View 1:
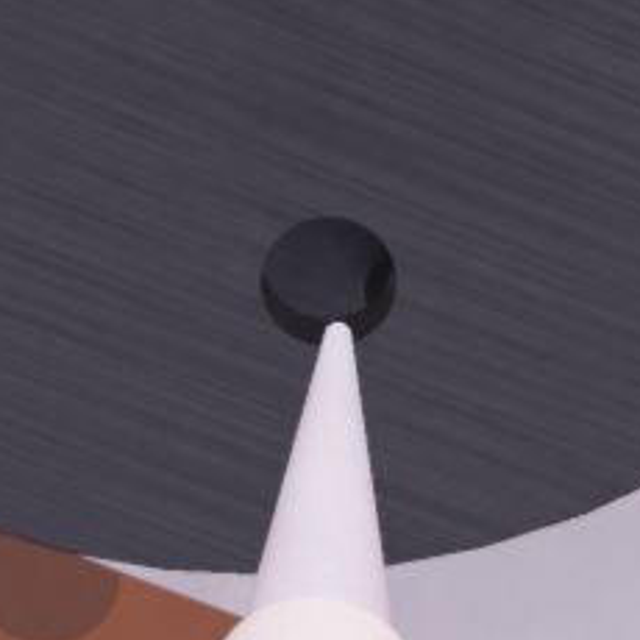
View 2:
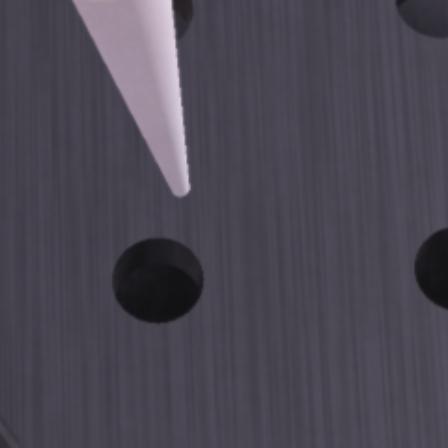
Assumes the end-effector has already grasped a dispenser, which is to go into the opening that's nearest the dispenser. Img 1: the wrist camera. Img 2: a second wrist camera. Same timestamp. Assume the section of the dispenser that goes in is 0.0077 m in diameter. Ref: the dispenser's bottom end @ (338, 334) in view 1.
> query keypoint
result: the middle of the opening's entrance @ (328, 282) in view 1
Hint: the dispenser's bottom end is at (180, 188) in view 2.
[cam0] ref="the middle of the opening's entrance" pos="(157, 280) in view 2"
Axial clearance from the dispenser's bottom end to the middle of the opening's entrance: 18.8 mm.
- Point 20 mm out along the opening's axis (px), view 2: (154, 190)
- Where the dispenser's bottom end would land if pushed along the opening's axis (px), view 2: (181, 273)
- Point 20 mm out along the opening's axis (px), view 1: (333, 380)

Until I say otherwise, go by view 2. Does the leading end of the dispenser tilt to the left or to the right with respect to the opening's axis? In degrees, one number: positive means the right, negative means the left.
7.0
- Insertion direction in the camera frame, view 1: [0.00, -0.27, 0.96]
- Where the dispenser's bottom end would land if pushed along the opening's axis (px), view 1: (332, 247)

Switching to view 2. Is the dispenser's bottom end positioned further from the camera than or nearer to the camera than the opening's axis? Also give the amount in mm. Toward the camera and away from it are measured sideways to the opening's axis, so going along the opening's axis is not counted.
Further, 1 mm
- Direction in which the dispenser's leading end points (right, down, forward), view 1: [0.05, -0.37, 0.93]

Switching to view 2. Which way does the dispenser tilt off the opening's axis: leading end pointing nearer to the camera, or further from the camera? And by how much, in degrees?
Further, 0.1°
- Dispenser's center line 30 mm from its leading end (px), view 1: (321, 586)
